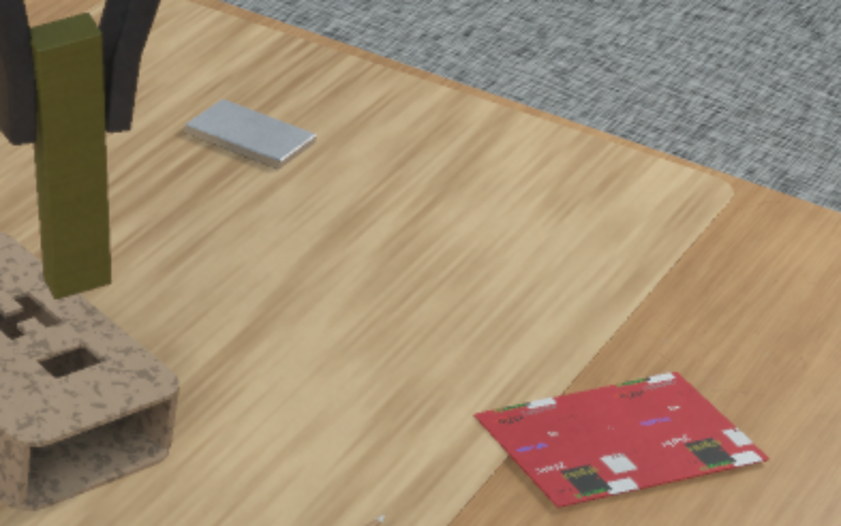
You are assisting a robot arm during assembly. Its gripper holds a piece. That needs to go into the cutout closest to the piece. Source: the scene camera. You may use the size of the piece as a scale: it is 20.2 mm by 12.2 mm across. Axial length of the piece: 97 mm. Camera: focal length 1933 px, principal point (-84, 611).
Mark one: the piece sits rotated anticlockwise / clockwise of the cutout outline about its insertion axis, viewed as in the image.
clockwise
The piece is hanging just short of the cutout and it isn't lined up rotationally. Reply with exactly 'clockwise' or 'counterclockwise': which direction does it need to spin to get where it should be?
counterclockwise
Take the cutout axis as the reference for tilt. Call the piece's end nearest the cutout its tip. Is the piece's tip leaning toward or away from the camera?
It's leaning away from the camera.
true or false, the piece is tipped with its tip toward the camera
false
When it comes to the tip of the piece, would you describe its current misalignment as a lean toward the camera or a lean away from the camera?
Away
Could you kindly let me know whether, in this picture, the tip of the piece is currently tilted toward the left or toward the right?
The tip is tilted toward the right.
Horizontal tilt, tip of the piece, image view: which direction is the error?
Right
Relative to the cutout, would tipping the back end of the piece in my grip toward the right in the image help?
Yes
